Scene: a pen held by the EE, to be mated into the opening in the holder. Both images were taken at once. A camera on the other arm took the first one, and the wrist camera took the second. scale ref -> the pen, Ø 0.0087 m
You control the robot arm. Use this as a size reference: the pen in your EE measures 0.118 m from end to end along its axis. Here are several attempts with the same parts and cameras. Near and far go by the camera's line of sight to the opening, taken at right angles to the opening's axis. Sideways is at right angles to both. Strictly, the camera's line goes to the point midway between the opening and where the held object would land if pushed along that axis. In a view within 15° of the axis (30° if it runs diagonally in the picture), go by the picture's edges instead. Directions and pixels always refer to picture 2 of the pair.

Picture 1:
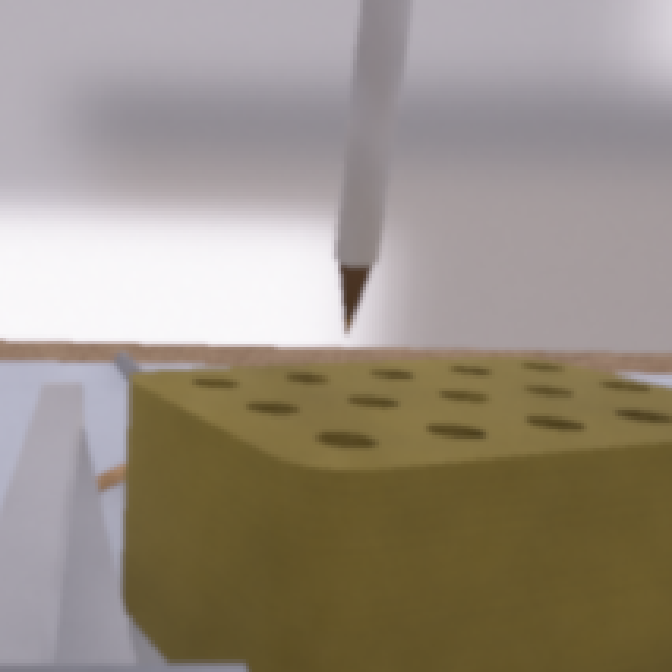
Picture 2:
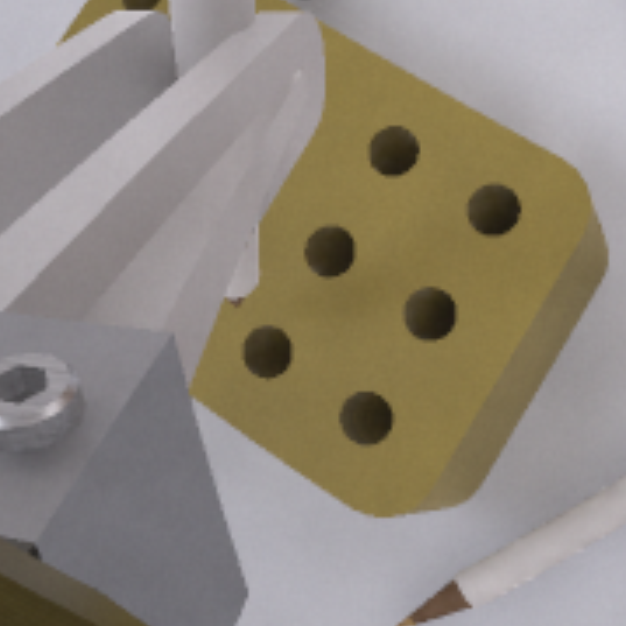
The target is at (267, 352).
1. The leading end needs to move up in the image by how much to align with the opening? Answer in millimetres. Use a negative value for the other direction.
-5.9
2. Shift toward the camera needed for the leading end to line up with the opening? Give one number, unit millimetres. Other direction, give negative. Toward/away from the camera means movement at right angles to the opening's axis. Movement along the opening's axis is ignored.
4.2
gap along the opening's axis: 10.1 mm

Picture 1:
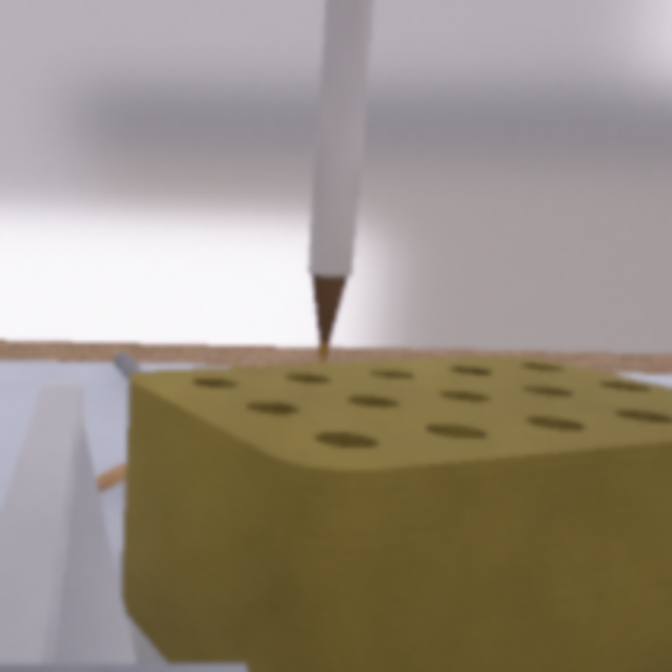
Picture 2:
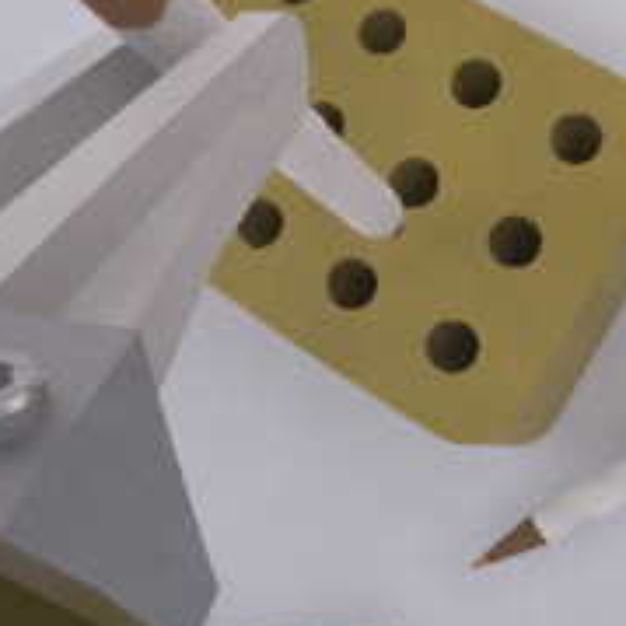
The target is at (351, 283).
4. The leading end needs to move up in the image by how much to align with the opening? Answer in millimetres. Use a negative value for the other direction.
-12.5
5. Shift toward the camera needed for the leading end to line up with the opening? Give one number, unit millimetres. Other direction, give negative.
-5.3
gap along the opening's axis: 5.9 mm

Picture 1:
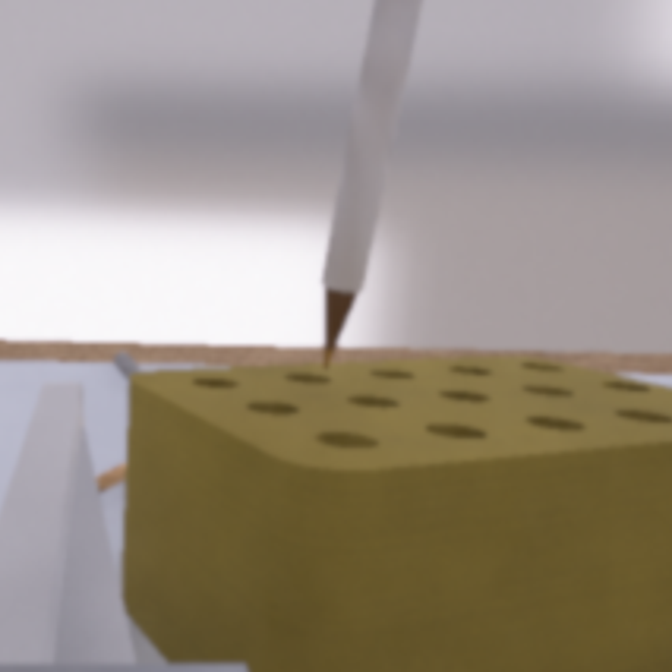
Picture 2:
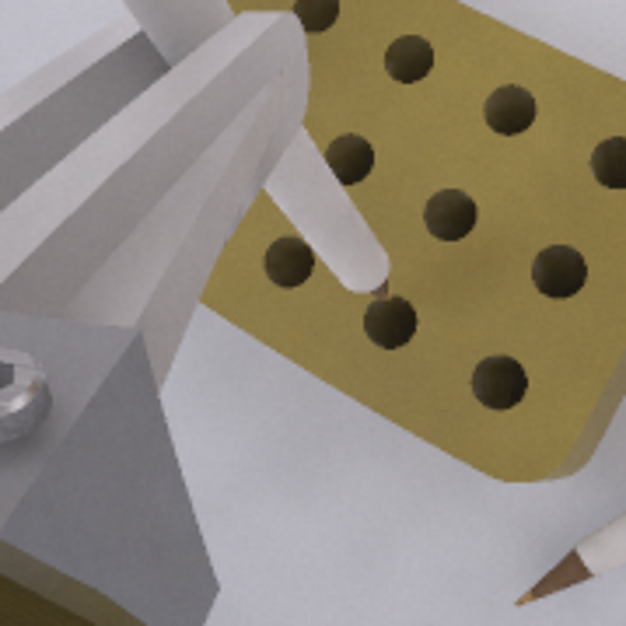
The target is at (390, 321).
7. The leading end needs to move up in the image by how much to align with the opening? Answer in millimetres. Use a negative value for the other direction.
-3.4
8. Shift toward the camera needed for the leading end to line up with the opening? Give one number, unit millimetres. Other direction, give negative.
1.7
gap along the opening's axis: 2.7 mm

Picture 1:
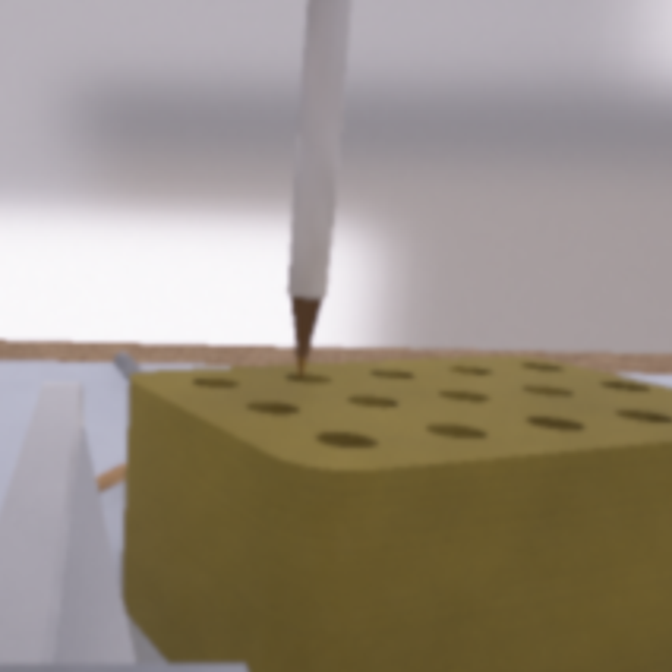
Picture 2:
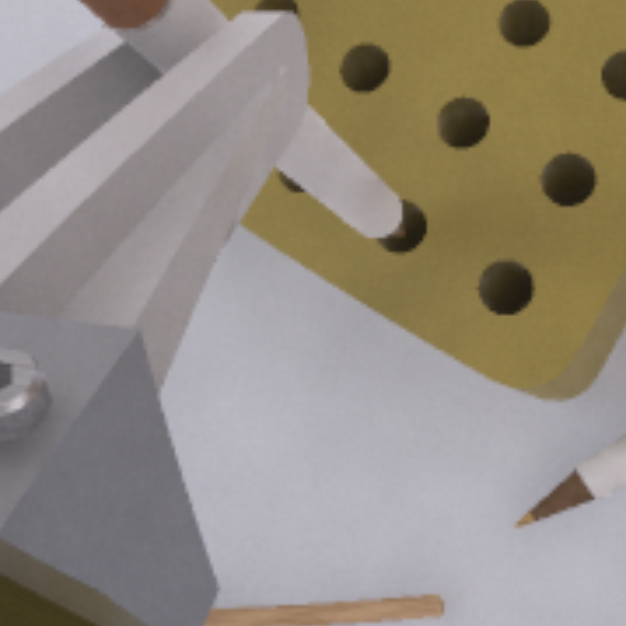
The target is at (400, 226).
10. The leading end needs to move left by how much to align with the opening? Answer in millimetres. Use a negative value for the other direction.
0.5
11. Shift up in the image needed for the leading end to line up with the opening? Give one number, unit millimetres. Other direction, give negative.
1.4
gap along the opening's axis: 0.2 mm

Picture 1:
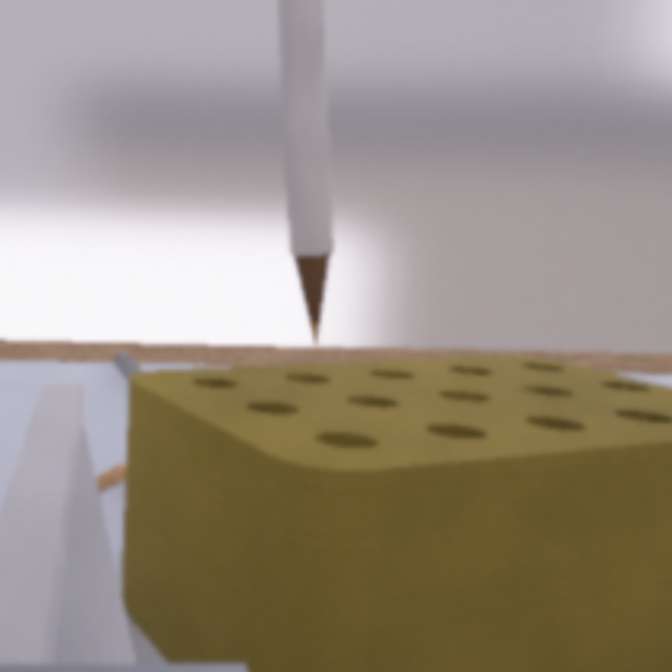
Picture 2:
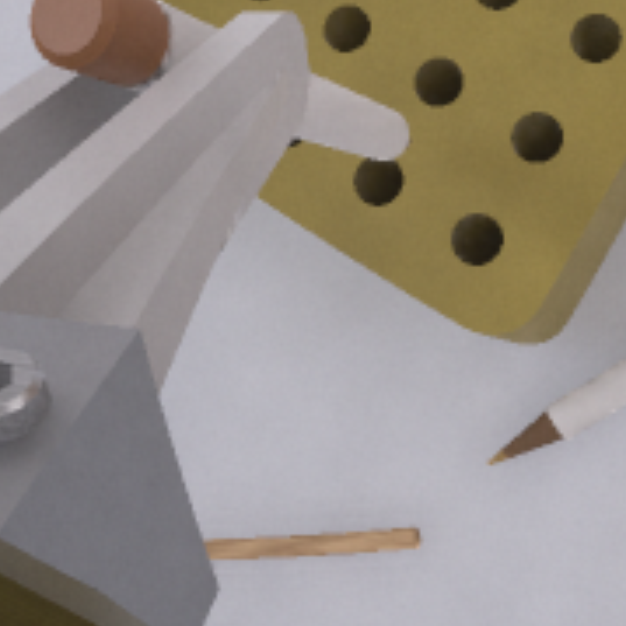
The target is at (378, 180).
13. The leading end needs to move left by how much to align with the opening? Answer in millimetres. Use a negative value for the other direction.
7.9
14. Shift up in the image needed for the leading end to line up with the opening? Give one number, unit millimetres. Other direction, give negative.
-5.3
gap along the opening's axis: 9.1 mm

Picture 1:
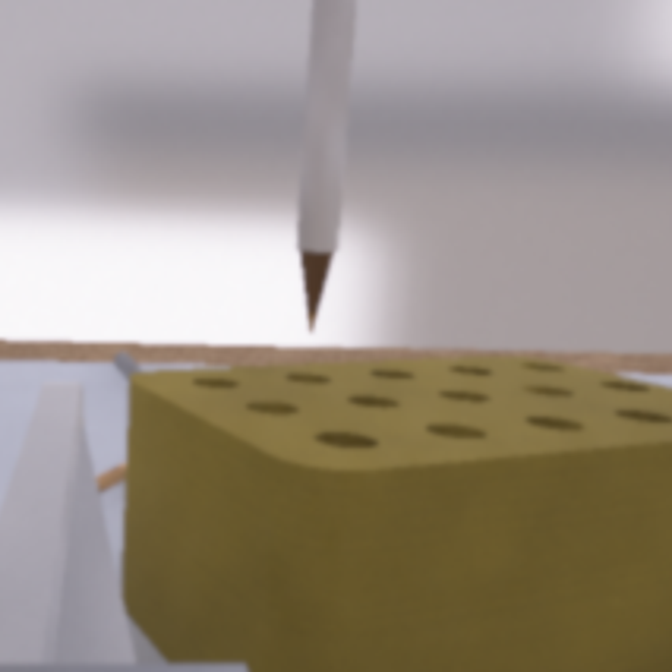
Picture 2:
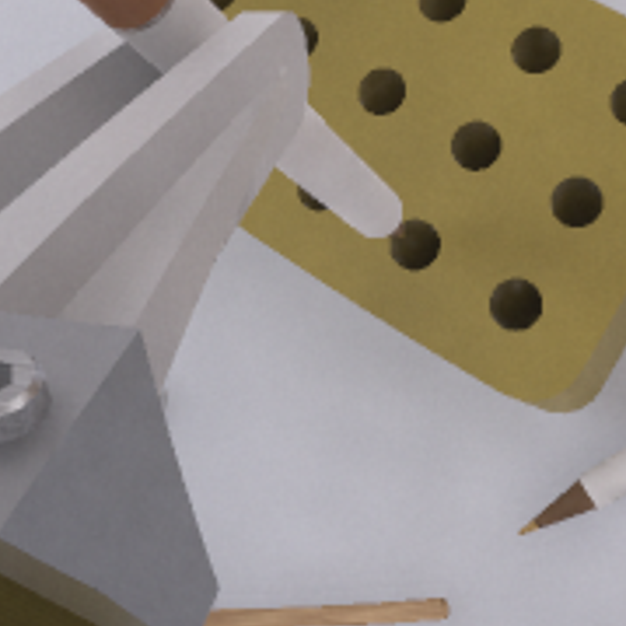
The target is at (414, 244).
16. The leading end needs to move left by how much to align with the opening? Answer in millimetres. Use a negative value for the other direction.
0.0
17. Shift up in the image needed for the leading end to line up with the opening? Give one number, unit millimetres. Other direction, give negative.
0.0
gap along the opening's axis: 9.5 mm
